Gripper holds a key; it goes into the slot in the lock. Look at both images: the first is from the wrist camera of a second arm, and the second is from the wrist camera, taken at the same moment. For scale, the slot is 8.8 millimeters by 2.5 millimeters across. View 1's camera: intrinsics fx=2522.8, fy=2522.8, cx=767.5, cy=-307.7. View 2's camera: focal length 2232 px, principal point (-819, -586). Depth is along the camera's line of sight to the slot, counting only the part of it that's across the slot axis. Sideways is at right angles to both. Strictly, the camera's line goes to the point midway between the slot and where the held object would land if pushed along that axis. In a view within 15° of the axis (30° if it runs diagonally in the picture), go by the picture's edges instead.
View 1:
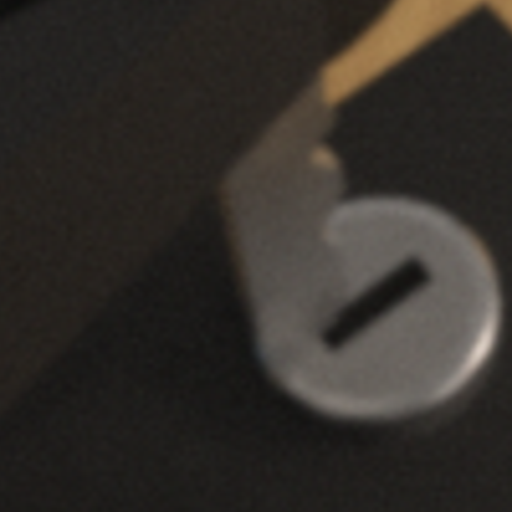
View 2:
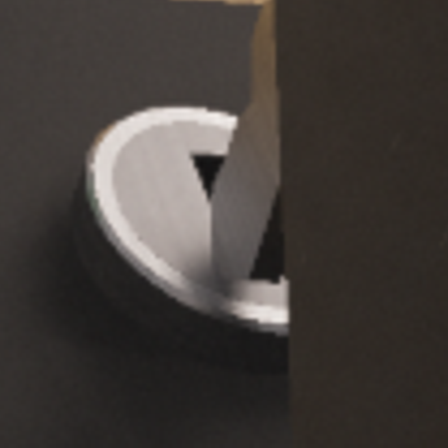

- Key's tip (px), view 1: (311, 324)
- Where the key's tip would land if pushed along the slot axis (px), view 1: (311, 326)
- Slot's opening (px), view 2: (231, 210)
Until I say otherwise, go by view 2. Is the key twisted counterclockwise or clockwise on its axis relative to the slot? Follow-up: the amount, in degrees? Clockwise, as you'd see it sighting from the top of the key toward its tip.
Clockwise, 2 deg
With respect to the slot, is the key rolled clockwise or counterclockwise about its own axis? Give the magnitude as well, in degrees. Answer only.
Clockwise, 2 deg
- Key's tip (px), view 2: (231, 262)
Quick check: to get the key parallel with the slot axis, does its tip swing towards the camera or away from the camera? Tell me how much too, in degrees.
Away, 1 deg
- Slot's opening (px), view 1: (374, 303)
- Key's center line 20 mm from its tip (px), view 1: (281, 166)
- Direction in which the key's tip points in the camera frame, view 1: [-0.04, 0.68, 0.73]
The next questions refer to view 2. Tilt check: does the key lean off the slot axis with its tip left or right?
Right
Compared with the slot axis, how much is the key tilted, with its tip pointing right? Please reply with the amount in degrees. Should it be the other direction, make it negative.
3
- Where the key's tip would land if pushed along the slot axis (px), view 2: (230, 265)
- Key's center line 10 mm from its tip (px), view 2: (270, 142)
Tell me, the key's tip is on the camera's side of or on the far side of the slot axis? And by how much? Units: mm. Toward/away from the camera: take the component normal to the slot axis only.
Camera's side, 4 mm
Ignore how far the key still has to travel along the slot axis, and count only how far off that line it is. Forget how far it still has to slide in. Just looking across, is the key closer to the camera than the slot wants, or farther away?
closer
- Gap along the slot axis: 0 mm
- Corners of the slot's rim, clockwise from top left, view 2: (188, 152), (228, 155), (277, 271), (234, 267)
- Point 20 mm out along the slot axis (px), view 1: (346, 159)
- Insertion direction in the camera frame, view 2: [-0.04, 0.86, 0.51]
